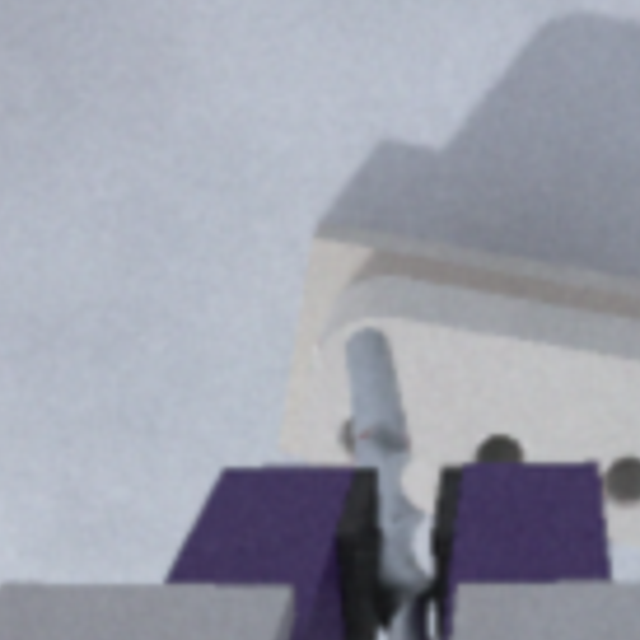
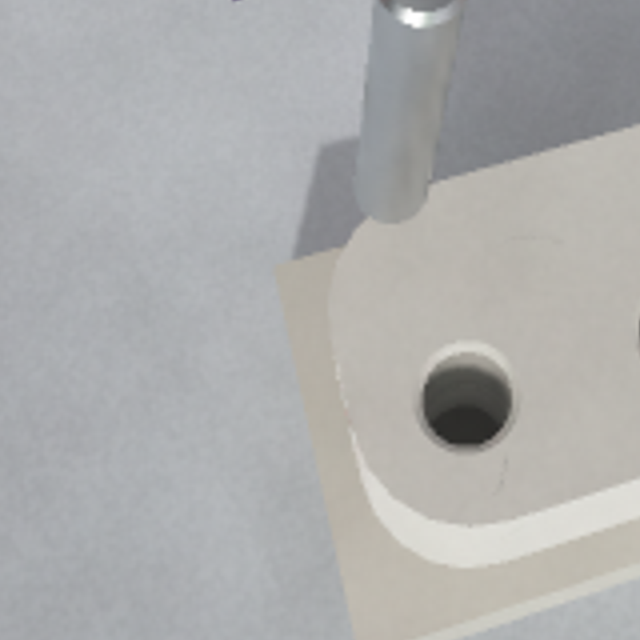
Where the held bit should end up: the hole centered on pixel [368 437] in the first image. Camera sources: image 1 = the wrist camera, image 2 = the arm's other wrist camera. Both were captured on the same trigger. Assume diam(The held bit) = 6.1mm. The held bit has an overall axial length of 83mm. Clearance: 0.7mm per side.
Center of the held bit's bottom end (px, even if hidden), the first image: (368,348)
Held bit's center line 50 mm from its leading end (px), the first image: (391,498)
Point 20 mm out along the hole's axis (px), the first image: (361,494)
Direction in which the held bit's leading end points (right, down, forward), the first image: [-0.16, -0.29, 0.94]
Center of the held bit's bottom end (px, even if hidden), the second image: (391,190)
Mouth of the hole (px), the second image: (467,396)
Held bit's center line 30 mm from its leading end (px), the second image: (415,28)
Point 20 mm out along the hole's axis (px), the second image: (471,333)
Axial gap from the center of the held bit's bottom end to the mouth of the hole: 8.4 mm
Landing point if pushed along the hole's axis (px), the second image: (393,222)
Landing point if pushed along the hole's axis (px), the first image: (370,330)
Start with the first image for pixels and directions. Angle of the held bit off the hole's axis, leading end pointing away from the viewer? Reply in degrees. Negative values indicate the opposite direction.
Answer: 1
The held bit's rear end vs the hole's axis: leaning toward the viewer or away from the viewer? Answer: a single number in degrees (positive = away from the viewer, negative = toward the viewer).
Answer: -1
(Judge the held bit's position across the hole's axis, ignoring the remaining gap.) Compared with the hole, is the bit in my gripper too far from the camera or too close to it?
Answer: It's too close to the camera.
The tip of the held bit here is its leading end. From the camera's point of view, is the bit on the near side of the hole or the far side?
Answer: The near side.
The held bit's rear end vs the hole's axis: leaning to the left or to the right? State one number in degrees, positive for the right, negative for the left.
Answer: 5
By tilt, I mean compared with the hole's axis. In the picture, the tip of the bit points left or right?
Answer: left
